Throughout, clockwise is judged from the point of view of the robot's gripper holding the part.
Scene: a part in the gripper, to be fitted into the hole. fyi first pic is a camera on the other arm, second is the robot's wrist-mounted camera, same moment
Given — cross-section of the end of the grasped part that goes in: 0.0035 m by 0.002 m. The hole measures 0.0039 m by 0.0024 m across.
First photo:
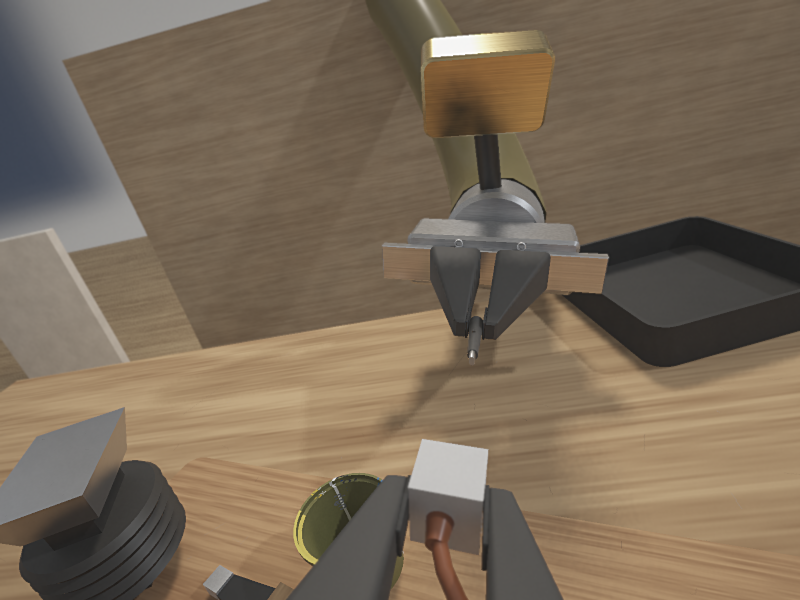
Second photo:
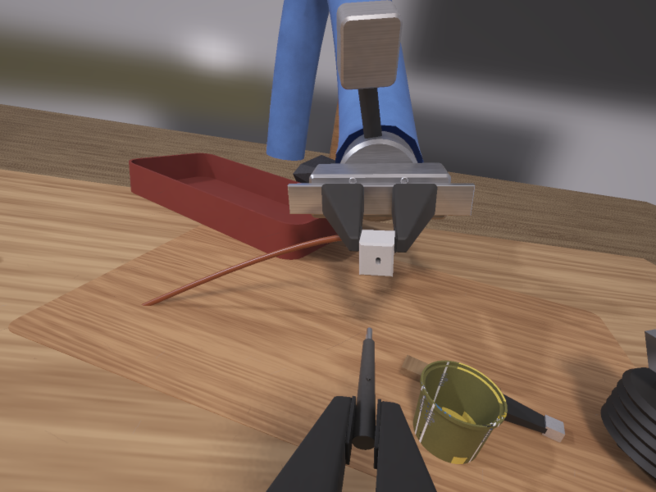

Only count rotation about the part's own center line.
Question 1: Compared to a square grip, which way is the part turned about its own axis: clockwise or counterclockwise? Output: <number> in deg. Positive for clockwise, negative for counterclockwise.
9

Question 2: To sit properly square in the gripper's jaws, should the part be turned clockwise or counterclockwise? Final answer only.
counterclockwise
